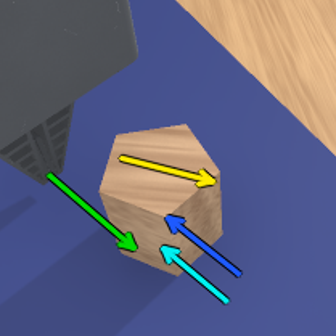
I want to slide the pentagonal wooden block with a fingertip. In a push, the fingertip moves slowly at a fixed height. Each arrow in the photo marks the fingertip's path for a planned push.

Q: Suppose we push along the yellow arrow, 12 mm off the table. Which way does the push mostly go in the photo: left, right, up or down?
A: right

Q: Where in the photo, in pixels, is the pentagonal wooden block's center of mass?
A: [164, 200]

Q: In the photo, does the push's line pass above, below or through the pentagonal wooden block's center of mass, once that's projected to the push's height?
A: Above it

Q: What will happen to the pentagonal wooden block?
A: It slides, and turns clockwise by about 55° (seen from above).
